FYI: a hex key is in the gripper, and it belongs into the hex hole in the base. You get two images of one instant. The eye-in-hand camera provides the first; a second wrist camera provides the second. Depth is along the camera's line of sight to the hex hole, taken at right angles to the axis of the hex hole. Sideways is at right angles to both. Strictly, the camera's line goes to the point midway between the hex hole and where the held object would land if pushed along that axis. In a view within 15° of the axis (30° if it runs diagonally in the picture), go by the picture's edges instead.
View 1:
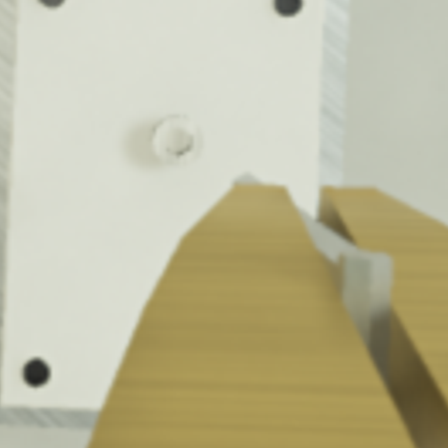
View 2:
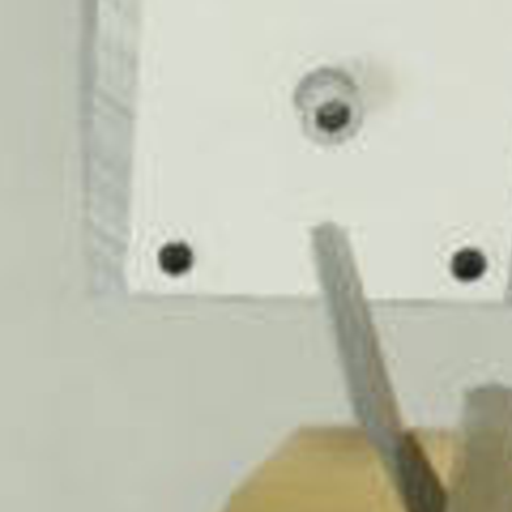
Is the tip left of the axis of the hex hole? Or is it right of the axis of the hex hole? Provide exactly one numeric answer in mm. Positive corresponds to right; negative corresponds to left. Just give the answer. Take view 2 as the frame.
-4.5
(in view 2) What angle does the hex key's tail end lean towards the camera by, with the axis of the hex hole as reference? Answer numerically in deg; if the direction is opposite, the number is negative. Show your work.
If it were straight, the hex key would be seen about 30° from end-on
It's seen about 28° from end-on
Its tail end leans 30 - 28 = 2° towards the camera, so its tip points away from the camera
So: 2
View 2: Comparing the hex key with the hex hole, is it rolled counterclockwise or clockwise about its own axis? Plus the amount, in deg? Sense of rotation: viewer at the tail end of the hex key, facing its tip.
Unclear from this view: probably between 22 degrees clockwise and 8 degrees counterclockwise. I'd look again from closer, or from another side.
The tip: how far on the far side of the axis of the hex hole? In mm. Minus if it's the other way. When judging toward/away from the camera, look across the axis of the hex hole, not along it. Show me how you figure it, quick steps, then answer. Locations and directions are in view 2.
Tip at (327, 237), hex hole at (332, 116)
Gap along the axis ≈ 35.0 mm
Pushed straight in, it lands at (279, 88)
Its miss has a component of 44.3 px towards the camera
Scale that way ≈ 8.13 px/mm
Offset = 44.3 / 8.13 = 5.4 mm
So: -5.4
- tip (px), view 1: (246, 187)
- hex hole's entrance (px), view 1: (178, 141)
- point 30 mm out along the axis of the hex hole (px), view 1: (191, 155)
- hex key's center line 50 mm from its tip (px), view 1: (336, 259)
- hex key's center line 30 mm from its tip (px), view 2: (375, 420)
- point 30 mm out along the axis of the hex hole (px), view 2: (381, 244)
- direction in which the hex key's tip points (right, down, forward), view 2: [0.03, -0.47, 0.88]
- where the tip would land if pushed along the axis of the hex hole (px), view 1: (220, 165)
